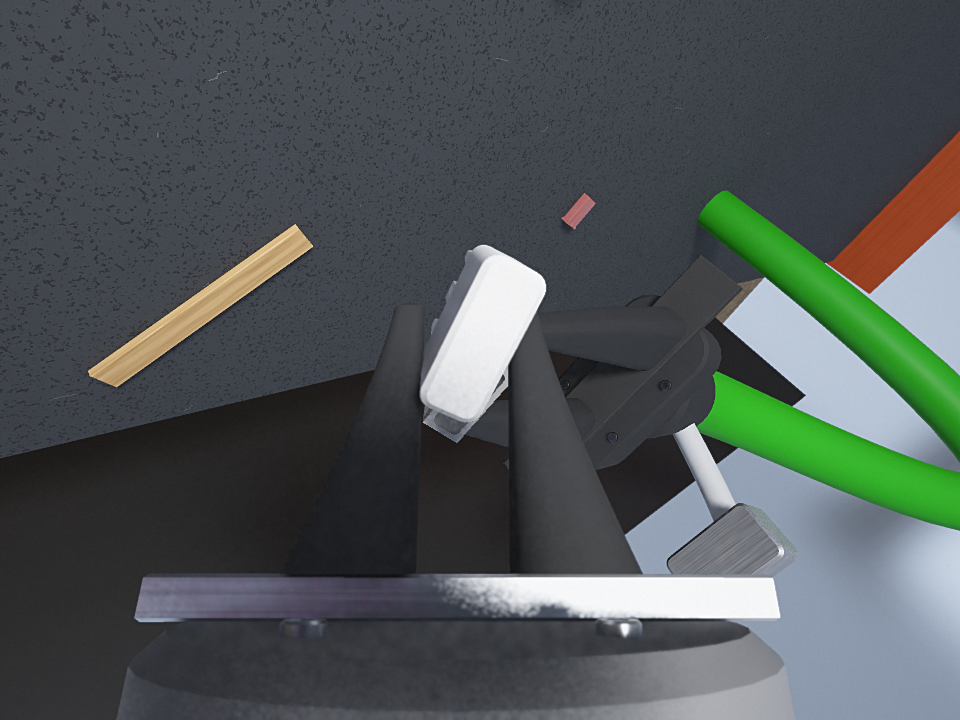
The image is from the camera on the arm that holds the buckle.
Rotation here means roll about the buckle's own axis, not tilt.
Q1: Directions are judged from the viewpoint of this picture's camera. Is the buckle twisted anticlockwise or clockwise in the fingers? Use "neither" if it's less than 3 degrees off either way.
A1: clockwise

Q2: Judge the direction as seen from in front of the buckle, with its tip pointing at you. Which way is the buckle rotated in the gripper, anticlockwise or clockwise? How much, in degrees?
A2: anticlockwise, 26 degrees

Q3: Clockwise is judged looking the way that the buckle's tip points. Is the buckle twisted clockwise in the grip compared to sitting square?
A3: yes
